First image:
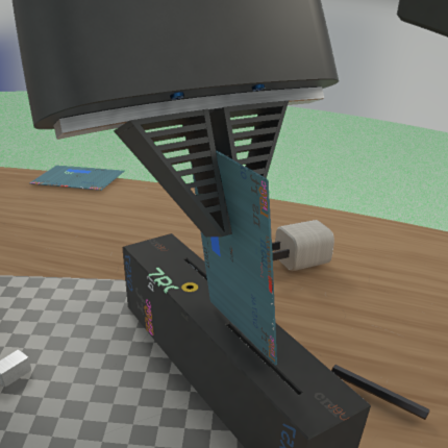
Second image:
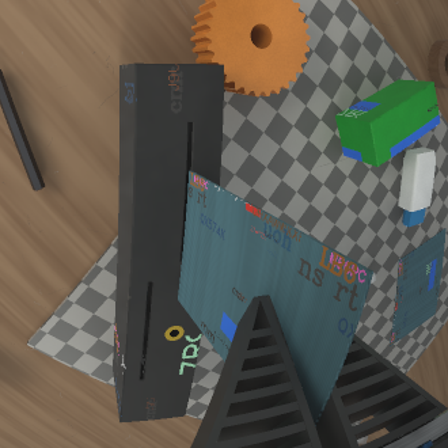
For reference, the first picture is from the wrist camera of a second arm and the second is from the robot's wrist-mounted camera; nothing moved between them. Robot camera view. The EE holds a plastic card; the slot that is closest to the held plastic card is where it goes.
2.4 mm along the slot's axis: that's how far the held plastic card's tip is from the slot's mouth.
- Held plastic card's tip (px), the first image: (241,331)
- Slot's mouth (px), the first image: (261,355)
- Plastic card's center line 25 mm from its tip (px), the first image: (237,287)
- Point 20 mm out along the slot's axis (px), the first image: (264,319)
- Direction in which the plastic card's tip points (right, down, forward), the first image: [0.09, 0.75, 0.65]
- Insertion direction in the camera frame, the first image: [-0.03, 0.81, 0.59]
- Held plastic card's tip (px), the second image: (184,239)
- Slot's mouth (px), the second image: (187,195)
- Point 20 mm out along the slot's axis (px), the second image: (204,213)
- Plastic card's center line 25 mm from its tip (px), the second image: (214,267)
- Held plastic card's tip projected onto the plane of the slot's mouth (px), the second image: (183,236)
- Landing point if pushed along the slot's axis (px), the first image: (241,335)

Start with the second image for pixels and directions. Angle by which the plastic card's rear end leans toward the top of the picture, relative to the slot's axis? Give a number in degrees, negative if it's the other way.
0

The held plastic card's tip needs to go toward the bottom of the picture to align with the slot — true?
No

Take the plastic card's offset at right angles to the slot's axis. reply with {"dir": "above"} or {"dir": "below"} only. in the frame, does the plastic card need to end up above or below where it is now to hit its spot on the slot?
{"dir": "above"}

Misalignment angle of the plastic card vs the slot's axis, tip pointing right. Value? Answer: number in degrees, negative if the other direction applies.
-8

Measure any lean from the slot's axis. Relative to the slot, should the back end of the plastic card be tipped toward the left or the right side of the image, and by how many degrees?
Toward the left side, 8 degrees

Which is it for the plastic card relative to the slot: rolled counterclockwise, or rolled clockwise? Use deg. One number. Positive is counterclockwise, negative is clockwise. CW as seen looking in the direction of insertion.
-1

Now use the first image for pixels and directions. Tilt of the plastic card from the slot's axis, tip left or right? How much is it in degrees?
Right, 6 degrees

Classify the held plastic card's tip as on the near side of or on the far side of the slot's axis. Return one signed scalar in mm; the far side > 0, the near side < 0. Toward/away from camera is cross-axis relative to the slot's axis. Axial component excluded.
13.8
